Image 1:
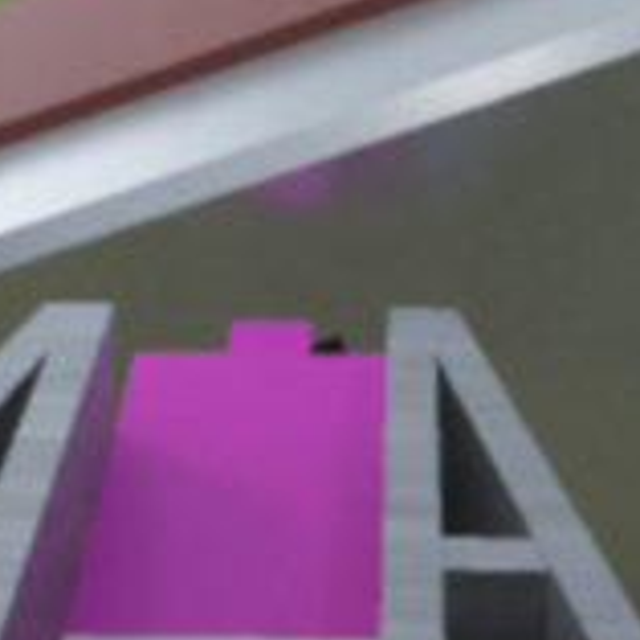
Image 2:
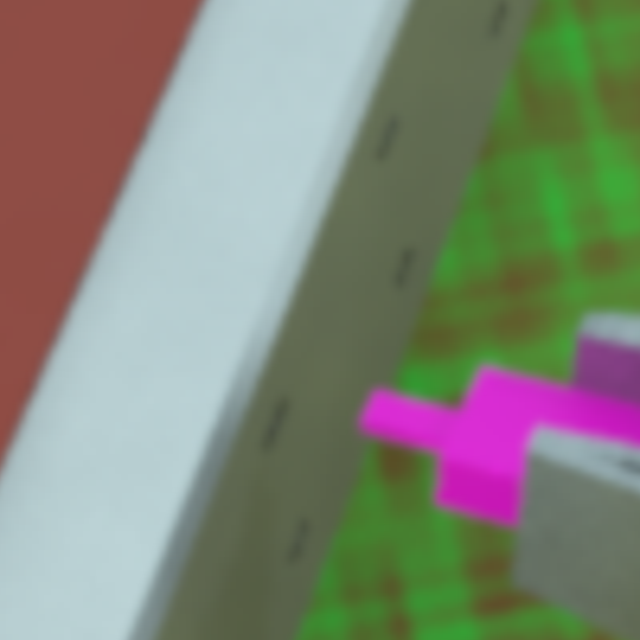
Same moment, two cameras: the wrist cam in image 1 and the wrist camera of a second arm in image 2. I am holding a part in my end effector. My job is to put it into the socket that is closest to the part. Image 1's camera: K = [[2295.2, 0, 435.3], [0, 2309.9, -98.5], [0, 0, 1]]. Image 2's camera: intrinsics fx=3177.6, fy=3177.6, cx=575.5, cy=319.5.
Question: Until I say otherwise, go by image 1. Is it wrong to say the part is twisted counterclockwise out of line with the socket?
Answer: Yes
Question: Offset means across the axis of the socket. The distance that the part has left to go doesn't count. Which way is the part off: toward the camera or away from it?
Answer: Toward the camera, 6.2 mm.
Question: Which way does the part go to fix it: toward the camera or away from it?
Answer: Away from the camera, 6.2 mm.
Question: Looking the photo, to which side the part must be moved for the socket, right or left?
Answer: Right
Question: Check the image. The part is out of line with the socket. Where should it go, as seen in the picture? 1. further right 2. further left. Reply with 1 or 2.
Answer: 1
